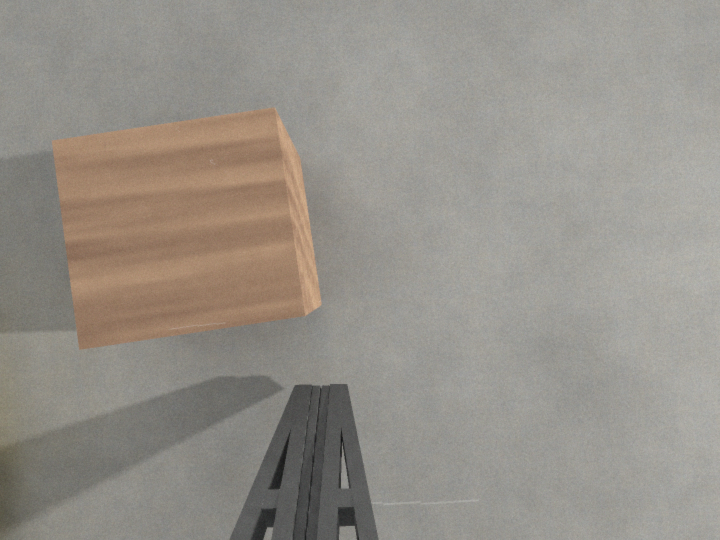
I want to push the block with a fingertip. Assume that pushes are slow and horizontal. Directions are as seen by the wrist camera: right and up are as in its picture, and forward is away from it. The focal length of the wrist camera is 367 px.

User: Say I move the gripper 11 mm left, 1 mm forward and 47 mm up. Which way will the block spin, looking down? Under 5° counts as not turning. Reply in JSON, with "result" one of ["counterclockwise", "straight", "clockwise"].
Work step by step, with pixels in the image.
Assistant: The push goes from [321, 390] to [281, 212].
In the image, it goes mostly up.
The center of mass is at [209, 236]. Projected to the push's height, it's at [216, 238].
The push's line passes right of the center of mass.
Pushing up, right of the center of mass, turns it counterclockwise.
Answer: {"result": "counterclockwise"}

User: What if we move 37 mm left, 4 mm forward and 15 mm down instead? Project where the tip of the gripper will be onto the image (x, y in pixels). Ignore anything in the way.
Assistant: [188, 442]

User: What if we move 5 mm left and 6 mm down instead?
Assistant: [303, 413]
